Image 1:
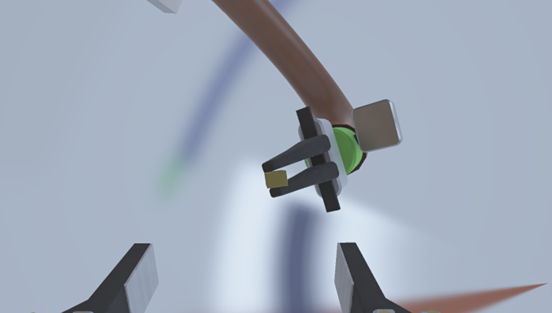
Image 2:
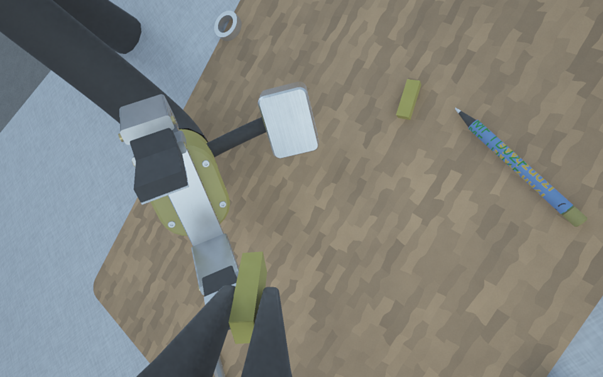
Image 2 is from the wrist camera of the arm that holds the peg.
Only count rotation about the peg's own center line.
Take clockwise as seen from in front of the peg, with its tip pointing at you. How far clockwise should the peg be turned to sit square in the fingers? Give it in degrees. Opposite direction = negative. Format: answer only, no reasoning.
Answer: -9

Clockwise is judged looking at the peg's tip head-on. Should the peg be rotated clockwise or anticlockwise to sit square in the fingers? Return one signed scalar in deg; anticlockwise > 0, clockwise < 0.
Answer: 9
